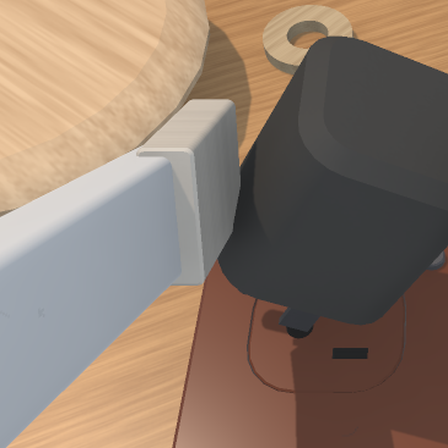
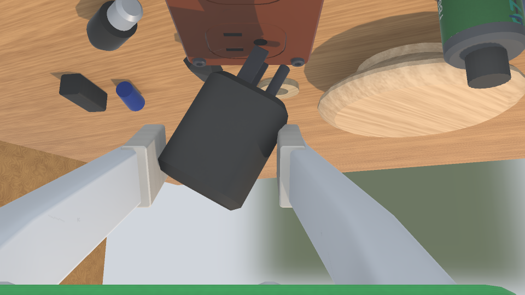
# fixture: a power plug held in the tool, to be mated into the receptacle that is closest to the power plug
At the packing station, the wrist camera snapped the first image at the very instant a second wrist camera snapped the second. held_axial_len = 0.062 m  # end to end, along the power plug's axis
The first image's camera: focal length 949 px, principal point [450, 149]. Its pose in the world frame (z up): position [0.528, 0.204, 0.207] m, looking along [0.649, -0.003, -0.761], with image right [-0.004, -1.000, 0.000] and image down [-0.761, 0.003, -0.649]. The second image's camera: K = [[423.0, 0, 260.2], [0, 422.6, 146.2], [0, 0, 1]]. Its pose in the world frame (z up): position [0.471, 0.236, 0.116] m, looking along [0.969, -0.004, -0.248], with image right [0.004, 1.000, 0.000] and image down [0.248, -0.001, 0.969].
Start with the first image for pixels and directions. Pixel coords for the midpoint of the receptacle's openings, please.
[327, 326]
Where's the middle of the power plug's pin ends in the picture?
[272, 293]
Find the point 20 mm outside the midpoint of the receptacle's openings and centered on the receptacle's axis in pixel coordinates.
[317, 274]
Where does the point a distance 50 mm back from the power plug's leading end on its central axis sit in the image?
[375, 154]
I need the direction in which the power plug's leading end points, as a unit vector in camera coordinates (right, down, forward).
[-0.48, 0.59, 0.65]
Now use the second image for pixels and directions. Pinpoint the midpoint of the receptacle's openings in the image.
[246, 42]
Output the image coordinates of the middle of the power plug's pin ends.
[273, 60]
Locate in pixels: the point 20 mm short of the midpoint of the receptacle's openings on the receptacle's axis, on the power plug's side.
[245, 87]
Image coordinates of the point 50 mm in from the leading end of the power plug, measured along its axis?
[213, 163]
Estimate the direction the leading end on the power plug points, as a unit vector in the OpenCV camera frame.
[0.48, -0.85, 0.19]
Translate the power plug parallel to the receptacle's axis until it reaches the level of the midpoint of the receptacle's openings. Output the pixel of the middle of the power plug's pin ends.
[273, 47]
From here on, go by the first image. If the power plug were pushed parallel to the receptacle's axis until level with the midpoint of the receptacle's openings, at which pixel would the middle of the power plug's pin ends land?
[277, 309]
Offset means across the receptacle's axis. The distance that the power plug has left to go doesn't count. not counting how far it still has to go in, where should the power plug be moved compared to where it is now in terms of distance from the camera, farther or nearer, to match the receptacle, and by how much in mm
nearer, 7 mm
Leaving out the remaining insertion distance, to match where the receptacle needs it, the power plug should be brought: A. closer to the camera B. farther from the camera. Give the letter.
A
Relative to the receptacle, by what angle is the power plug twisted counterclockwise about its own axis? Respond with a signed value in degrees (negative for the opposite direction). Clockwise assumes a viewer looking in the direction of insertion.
0
